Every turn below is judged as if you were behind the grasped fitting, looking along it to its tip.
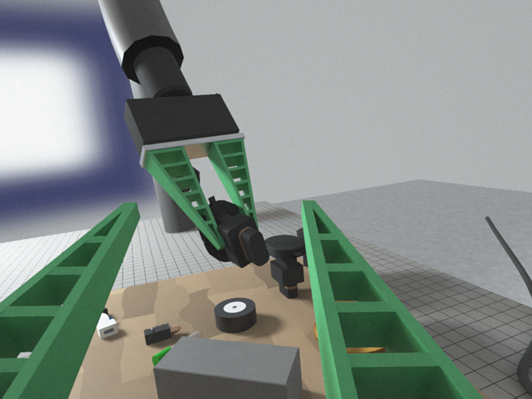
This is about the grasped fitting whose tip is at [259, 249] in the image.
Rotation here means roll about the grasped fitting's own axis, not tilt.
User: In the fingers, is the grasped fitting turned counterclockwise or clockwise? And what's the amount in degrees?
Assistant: 15 deg clockwise

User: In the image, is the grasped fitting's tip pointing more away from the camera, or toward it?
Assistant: Toward
